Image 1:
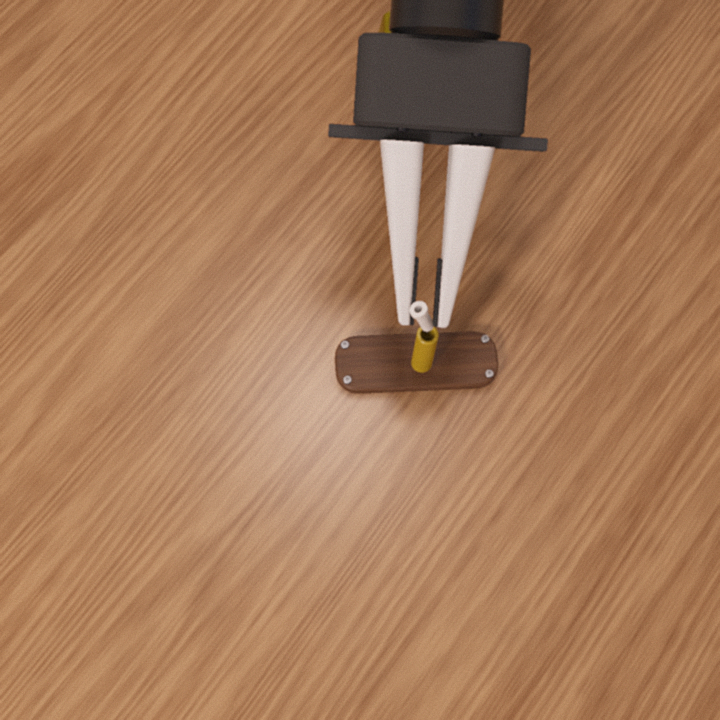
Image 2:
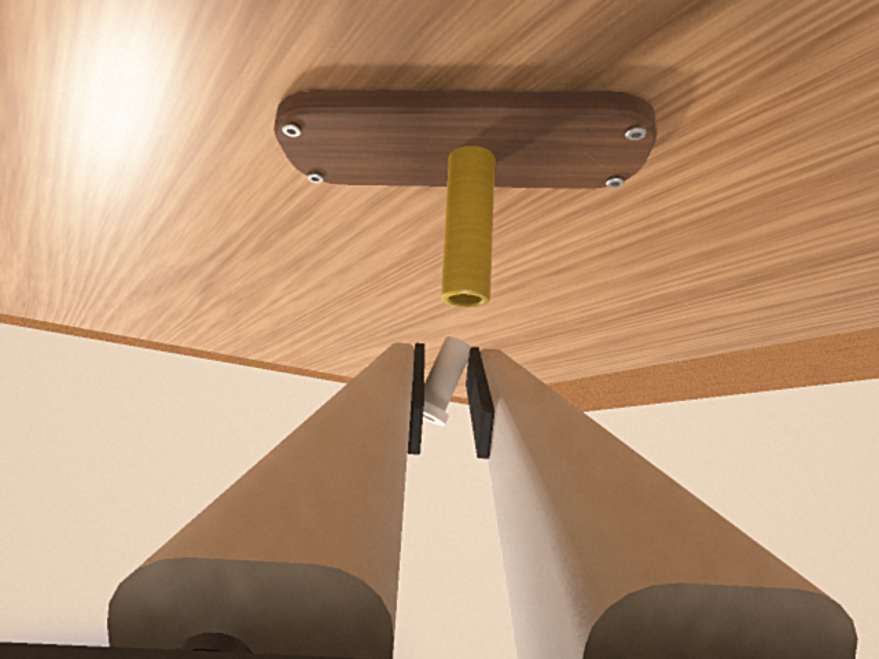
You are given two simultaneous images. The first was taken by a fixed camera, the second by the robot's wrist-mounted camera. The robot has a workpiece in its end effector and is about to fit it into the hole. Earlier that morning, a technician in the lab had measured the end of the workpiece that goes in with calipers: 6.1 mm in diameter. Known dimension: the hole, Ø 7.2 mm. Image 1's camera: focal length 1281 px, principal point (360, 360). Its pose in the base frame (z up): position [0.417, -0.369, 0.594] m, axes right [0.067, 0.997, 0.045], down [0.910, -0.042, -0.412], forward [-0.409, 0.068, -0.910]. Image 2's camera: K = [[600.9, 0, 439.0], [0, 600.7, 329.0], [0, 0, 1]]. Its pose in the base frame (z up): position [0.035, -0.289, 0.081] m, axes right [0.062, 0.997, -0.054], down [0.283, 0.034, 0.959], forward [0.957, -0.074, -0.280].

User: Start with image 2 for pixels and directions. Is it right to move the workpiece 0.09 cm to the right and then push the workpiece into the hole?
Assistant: Not yet. Tilt the workpiece's back end 21° to the right and 4° further from the camera, pivoting on its leading end. Then make that move, and slide it straight in.
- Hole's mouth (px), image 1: (427, 334)
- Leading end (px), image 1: (427, 325)
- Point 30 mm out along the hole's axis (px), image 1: (433, 305)
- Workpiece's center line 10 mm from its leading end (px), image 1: (422, 315)
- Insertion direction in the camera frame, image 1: [-0.05, 0.41, 0.91]
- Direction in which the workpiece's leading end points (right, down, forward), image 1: [0.31, 0.43, 0.84]
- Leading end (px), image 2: (459, 343)
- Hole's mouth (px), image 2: (465, 300)
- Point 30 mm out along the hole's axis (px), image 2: (459, 444)
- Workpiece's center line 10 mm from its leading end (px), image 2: (439, 387)
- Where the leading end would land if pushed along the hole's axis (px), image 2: (461, 300)
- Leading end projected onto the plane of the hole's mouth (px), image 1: (425, 334)
